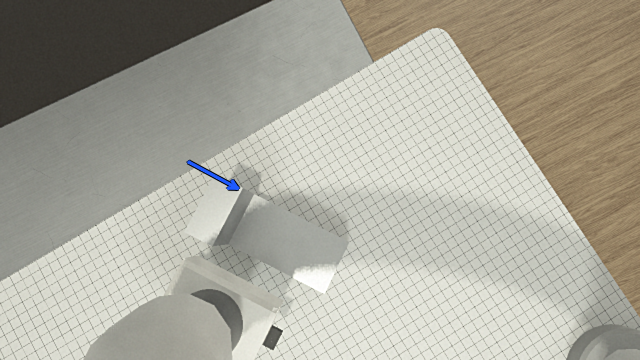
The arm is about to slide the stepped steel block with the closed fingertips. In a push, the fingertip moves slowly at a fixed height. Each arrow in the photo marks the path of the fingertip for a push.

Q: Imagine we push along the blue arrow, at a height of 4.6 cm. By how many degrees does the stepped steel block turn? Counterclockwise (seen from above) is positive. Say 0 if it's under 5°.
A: -20

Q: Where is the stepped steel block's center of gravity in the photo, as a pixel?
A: (257, 227)
